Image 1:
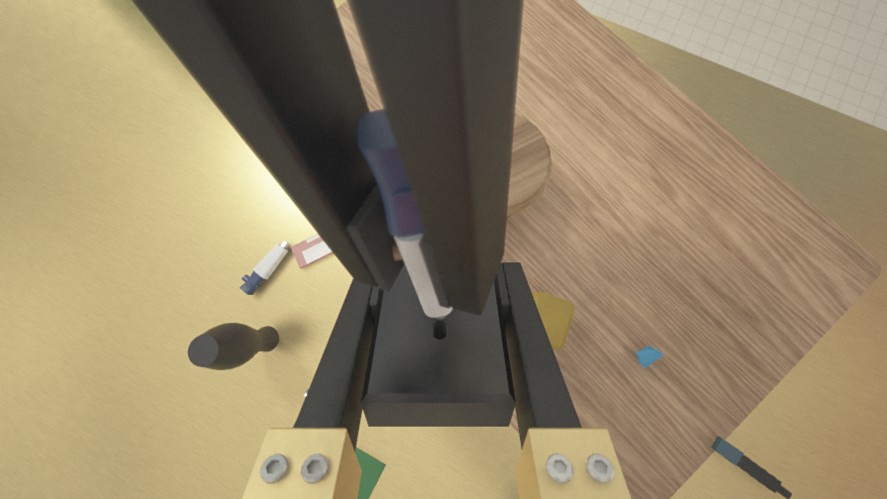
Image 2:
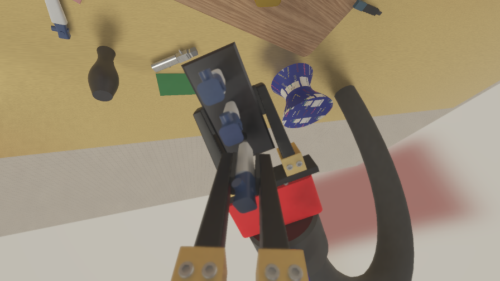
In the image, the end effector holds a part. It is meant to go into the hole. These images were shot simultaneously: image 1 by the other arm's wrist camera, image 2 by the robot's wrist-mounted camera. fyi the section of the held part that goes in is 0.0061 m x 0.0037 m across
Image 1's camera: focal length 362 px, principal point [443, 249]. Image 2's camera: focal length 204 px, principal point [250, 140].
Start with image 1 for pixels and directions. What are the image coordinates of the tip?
[439, 309]
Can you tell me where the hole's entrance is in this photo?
[439, 329]
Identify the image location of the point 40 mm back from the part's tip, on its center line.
[410, 194]
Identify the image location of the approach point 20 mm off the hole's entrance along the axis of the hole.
[439, 282]
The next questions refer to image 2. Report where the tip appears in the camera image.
[245, 143]
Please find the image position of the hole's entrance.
[244, 135]
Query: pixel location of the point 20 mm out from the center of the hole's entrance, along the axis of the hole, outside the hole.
[245, 147]
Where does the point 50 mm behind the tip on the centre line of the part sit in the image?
[245, 199]
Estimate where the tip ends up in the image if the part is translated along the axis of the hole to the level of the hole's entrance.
[245, 137]
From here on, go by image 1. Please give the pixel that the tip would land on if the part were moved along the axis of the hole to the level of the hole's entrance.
[440, 334]
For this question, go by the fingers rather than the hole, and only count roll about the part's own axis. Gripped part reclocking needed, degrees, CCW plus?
-29.6°
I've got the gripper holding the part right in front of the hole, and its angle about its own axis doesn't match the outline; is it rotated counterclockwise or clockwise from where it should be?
It's rotated 6.8° counterclockwise from where it should be.
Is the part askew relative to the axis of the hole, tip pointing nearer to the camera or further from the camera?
Further
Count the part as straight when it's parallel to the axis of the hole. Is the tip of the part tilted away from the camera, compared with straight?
Yes
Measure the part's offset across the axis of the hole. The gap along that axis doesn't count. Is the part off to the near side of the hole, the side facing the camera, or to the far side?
near
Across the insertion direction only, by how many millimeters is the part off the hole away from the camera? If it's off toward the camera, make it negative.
-1 mm
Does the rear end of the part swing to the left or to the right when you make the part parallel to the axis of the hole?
Right
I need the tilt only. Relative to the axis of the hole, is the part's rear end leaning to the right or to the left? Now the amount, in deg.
Left, 7.1°
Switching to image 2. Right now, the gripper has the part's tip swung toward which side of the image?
Right
